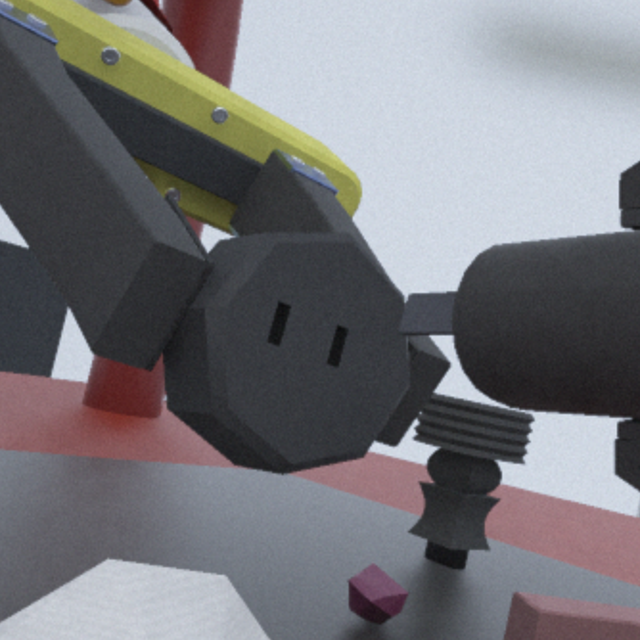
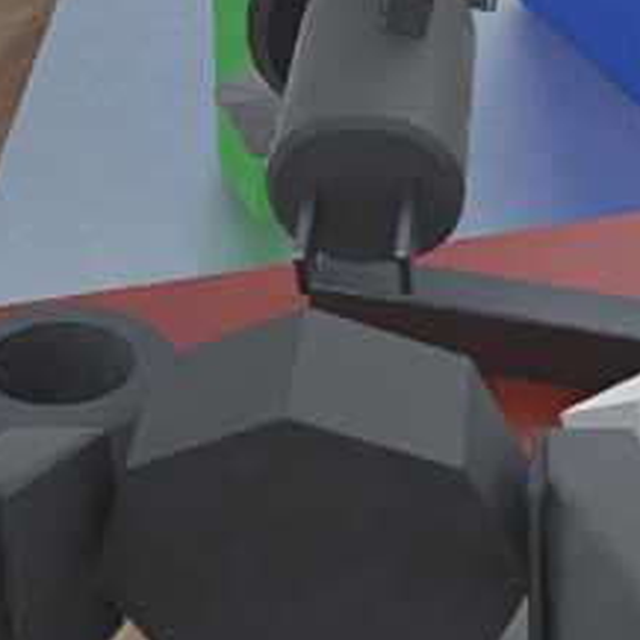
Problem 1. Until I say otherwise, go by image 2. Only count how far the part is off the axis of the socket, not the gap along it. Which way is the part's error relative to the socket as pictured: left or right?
Left
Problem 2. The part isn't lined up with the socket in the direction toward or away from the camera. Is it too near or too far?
Too near
